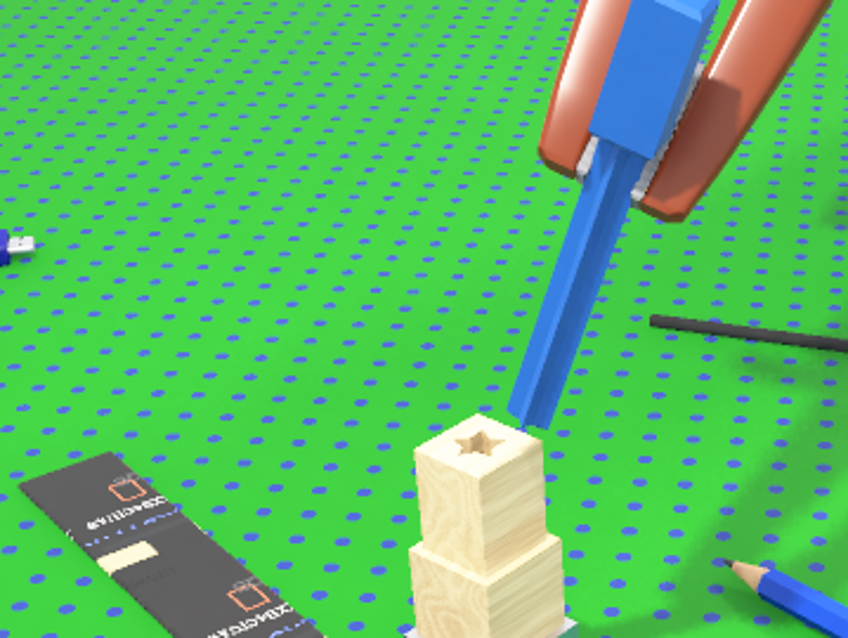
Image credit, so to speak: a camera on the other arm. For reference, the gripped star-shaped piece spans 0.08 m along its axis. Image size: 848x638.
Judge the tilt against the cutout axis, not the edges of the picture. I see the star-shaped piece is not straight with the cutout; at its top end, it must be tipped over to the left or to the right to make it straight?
It must be tipped to the left.

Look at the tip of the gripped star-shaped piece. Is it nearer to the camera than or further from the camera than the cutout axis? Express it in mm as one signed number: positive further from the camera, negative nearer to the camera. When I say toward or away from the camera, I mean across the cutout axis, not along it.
-5.5

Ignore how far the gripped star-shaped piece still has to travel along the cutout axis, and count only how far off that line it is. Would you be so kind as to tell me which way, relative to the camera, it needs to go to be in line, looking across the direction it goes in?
Away from the camera

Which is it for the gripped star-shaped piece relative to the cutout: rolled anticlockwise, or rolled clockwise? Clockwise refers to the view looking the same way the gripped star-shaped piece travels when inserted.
Anticlockwise

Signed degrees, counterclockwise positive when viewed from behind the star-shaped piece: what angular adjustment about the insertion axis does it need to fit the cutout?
-23

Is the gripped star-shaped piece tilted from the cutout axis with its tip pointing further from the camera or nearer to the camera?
Further

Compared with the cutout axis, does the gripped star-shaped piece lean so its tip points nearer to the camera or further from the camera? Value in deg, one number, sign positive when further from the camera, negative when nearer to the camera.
6

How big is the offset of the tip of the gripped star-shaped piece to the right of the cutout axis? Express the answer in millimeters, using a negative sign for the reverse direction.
9.4

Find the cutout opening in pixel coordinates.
(478, 443)

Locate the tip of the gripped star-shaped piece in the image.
(528, 419)

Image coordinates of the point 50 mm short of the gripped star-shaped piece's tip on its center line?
(617, 168)

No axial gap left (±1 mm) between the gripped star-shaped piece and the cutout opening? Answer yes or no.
No

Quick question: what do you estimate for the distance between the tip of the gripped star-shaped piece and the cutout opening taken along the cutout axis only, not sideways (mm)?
7.6 mm

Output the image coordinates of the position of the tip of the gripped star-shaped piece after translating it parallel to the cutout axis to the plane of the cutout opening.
(530, 456)

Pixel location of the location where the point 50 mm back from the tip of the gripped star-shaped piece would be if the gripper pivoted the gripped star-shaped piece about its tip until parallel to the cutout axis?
(514, 144)
